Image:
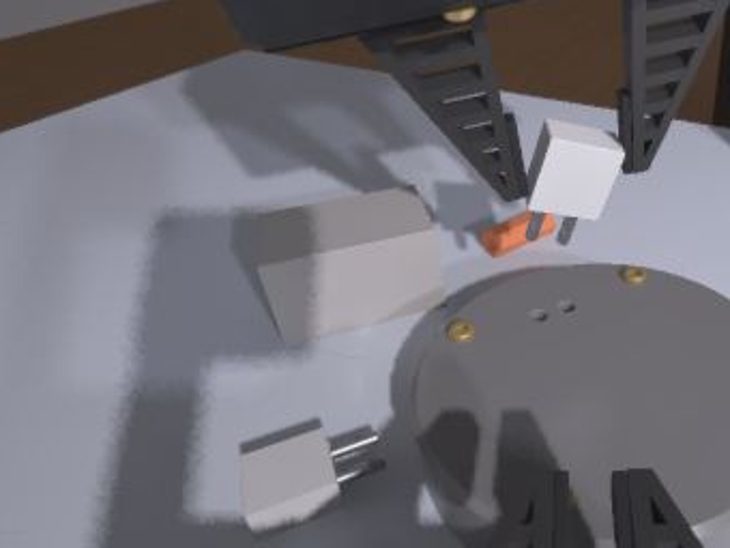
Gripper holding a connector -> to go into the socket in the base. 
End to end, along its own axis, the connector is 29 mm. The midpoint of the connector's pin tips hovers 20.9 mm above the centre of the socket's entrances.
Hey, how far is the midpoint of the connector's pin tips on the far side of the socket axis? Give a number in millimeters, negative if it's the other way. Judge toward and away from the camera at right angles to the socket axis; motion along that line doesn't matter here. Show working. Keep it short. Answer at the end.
Tip at (546, 239), socket at (552, 310)
Gap along the axis ≈ 20.9 mm
Pushed straight in, it lands at (549, 306)
Its miss has a component of 4.5 px away from the camera
Scale that way ≈ 2.39 px/mm
Offset = 4.5 / 2.39 = 1.9 mm
Answer: 1.9
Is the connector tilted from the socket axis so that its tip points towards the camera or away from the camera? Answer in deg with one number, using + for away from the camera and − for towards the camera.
4
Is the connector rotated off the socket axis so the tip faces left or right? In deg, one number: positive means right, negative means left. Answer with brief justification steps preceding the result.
Tip at (546, 239)
20 mm back along its center line: (572, 171)
If it were straight, that would be at (543, 164)
The difference has a component of 28.2 px right
At about 4.42 px/mm, that's 28.2 / 4.42 = 6.4 mm
Its top leans asin(6.4 / 20) = 19° that way, so its tip points left
Answer: -19
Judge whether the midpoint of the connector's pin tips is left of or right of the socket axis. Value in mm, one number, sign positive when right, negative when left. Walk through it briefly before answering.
Tip at (546, 239), socket at (552, 310)
Gap along the axis ≈ 20.9 mm
Pushed straight in, it lands at (549, 306)
Its miss has a component of 3.3 px left
Scale that way ≈ 3.81 px/mm
Offset = 3.3 / 3.81 = 0.9 mm
Answer: -0.9
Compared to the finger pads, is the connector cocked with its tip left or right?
Left
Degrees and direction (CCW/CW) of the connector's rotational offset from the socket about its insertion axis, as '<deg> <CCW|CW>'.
16 CW
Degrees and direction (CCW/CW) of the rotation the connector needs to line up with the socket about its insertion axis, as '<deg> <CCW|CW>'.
16 CCW
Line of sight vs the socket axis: 51 deg
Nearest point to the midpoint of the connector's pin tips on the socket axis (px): (550, 243)
